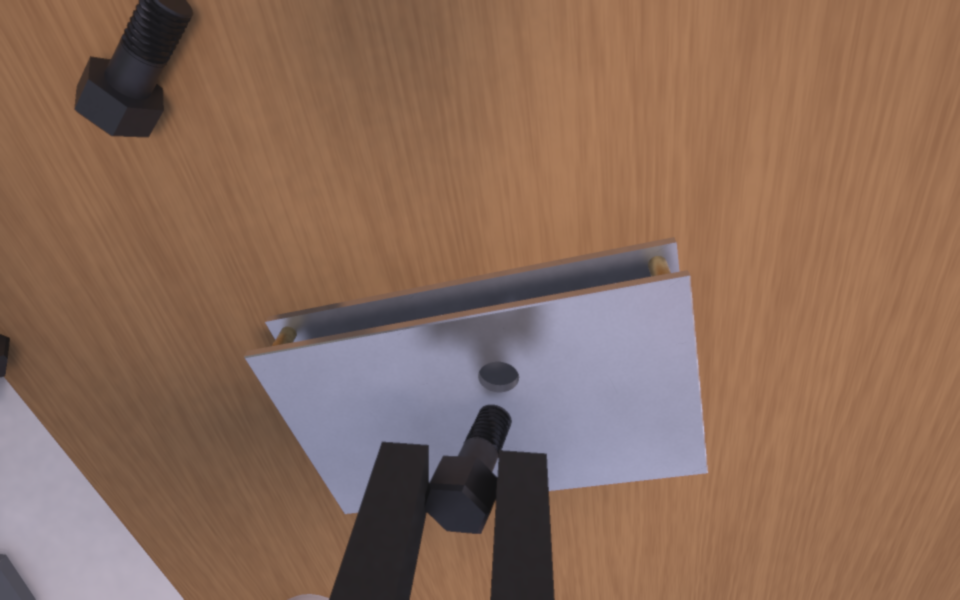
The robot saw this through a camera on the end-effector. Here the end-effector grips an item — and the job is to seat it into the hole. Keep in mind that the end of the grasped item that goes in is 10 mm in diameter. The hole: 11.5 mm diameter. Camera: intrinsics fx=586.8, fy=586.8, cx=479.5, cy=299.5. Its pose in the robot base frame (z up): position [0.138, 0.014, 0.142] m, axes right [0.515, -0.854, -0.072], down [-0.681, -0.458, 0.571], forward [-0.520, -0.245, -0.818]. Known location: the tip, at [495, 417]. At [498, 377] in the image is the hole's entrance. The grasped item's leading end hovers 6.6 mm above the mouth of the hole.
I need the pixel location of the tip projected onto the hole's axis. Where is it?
[497, 393]
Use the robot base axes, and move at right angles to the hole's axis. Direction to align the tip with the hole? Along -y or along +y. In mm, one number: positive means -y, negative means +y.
-4.3
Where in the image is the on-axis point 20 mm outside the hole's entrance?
[494, 431]
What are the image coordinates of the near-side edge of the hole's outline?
[499, 361]
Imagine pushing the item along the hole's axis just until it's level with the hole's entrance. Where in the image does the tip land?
[496, 400]
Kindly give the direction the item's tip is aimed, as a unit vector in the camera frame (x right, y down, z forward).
[0.31, -0.48, 0.82]
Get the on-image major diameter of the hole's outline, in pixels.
41 px
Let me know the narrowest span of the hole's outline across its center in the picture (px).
31 px
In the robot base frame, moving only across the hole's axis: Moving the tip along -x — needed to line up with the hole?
no
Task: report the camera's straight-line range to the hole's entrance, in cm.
16.5 cm
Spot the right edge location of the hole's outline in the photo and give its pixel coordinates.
[519, 378]
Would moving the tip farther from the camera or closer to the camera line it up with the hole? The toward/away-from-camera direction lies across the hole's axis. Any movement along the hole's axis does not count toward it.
closer
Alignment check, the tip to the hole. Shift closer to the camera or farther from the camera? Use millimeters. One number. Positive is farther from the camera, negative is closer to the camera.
-9.0
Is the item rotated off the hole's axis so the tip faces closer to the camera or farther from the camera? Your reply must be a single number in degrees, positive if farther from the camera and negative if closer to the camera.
3.8
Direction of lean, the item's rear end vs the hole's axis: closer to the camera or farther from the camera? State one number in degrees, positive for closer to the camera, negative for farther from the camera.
3.8
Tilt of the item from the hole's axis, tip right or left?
right
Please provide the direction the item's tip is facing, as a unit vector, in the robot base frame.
[0.06, -0.24, -0.97]
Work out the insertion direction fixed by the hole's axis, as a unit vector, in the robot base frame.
[0.00, 0.00, -1.00]
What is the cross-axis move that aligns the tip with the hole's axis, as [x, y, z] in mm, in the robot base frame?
[8.0, 4.3, 0.0]
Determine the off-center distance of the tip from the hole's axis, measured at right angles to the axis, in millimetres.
9.0 mm
